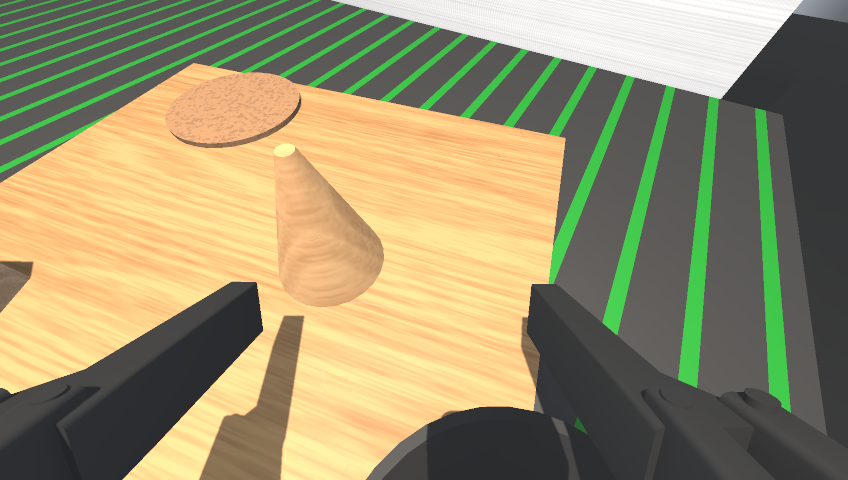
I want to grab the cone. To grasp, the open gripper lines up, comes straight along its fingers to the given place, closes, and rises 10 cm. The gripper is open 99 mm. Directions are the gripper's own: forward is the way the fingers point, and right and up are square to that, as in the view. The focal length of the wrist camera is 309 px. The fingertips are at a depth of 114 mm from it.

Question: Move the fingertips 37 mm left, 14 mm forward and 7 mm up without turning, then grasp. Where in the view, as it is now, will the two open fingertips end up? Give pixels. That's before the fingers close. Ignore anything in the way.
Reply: (183, 274) and (427, 276)

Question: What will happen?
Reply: The fingers miss it, and close on air.
